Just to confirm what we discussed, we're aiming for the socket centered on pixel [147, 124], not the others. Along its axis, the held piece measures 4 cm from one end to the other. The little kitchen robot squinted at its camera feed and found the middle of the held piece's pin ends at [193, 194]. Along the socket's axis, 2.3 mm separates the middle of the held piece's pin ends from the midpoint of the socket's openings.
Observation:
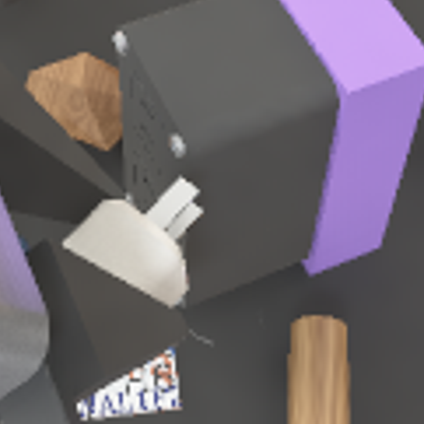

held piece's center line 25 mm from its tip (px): [129, 263]
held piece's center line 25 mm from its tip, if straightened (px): [104, 227]
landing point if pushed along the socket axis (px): [201, 191]
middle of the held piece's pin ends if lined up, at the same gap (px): [140, 126]

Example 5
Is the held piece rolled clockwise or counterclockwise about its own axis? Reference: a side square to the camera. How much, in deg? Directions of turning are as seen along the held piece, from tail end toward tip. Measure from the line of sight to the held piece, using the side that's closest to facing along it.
Unclear from this view: somewhere between 4 degrees clockwise and 26 degrees counterclockwise. A closer look or another angle would help.

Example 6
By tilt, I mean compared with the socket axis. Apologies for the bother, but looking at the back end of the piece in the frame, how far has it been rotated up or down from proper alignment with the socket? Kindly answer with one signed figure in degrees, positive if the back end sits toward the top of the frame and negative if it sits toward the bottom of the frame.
-26°

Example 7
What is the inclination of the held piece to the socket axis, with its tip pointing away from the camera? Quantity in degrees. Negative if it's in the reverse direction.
+4

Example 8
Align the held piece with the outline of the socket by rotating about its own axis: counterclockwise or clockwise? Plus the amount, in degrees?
Unclear from this view: probably between 24 degrees clockwise and 7 degrees counterclockwise. A closer look or another angle would help.

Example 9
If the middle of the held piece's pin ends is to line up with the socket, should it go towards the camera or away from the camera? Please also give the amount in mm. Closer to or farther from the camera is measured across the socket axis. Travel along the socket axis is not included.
Unclear from this view: probably between 21 mm away and 40 mm away. I'd look again from closer, or from another side.
